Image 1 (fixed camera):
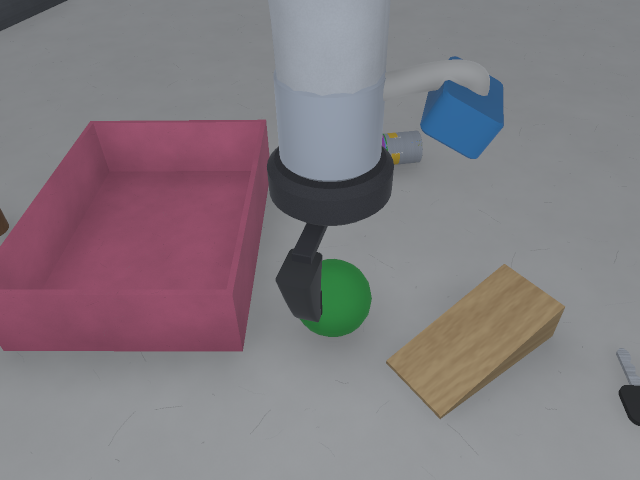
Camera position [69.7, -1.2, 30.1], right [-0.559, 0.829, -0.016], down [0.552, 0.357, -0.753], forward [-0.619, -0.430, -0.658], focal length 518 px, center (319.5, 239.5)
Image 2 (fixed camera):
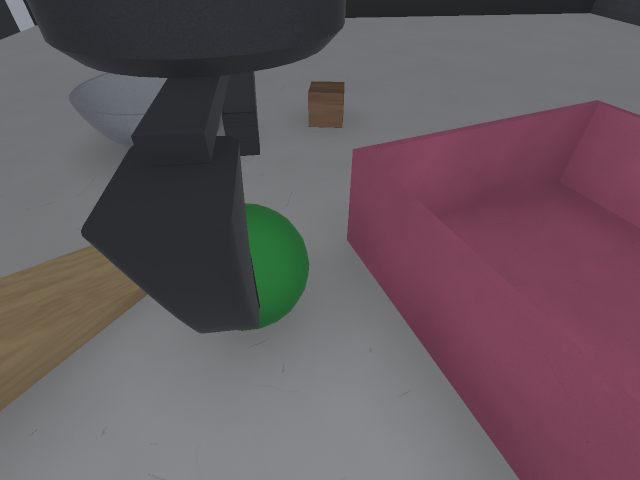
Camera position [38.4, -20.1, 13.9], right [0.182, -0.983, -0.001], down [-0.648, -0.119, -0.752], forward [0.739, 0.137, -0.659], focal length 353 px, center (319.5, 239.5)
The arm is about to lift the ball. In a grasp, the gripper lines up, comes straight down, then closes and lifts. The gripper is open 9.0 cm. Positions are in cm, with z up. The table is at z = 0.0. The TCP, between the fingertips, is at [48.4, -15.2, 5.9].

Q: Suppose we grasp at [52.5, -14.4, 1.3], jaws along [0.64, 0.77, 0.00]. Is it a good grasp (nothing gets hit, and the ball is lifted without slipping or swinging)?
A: No
